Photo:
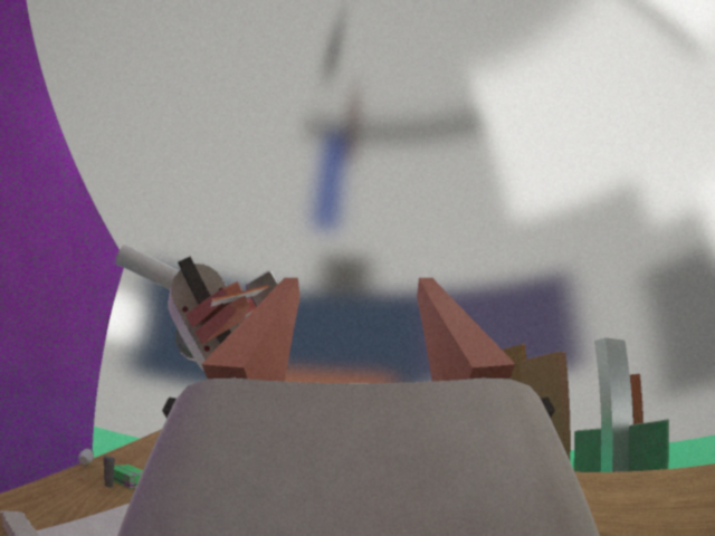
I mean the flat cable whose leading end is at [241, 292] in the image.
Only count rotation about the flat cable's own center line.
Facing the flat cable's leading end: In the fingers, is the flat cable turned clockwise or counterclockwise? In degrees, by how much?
clockwise, 14°

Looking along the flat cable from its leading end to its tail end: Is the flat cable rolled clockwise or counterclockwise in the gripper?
clockwise

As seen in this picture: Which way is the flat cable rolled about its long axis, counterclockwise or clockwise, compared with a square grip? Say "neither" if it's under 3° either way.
clockwise

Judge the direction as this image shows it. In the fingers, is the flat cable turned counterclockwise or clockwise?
clockwise
